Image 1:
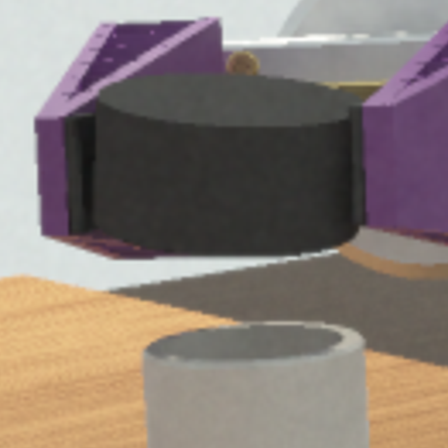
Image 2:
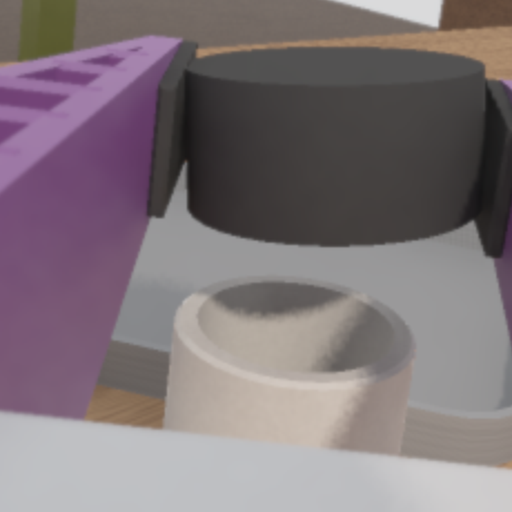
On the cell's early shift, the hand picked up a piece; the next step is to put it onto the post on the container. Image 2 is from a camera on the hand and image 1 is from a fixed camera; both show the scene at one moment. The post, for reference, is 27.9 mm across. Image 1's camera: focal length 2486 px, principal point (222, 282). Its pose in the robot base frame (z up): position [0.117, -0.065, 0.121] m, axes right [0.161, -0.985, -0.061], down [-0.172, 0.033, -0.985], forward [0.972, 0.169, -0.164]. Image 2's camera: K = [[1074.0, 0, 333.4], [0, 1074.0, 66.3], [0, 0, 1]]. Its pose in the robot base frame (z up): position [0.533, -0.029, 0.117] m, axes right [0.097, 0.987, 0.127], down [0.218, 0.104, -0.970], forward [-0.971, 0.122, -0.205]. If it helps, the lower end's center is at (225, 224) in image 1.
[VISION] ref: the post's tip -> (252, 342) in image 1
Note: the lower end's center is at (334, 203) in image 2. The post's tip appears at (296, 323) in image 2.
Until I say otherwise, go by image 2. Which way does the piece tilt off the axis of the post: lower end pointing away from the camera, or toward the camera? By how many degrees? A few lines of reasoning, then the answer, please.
Lower end at (334, 203)
10 mm back along its center line: (334, 116)
If it were straight, that would be at (346, 118)
The difference has a component of 1.6 px away from the camera
At about 2.26 px/mm, that's 1.6 / 2.26 = 0.7 mm
Its top leans asin(0.7 / 10) = 4° that way, so its lower end points toward the camera
Final answer: toward, 4°

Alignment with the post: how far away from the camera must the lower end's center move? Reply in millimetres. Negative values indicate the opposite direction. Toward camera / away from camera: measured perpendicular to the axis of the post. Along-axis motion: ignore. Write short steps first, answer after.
Image 2: lower end at (334, 203), post at (296, 323)
Image 1: lower end at (225, 224), post at (252, 342)
Let g be the gap along the axis, d the offset away from image 2's camera, and s the offset to the right in image 2
s ≈ 2.5 mm
In image 2 it looks 13.5 mm out along the axis: 0.9 g + 0.43 d = 13.5
In image 1 it looks 14.7 mm out along the axis: 0.98 g - 0.18 d + 0.05 s = 14.7
Solving: g = 14.9 mm, d = 0.2 mm
Final answer: -0.2
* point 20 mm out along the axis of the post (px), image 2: (318, 158)
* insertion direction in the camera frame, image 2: [-0.13, 0.97, 0.21]
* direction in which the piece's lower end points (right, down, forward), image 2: [0.00, 0.99, 0.13]
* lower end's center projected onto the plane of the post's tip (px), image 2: (318, 325)
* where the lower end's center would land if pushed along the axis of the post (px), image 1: (233, 342)
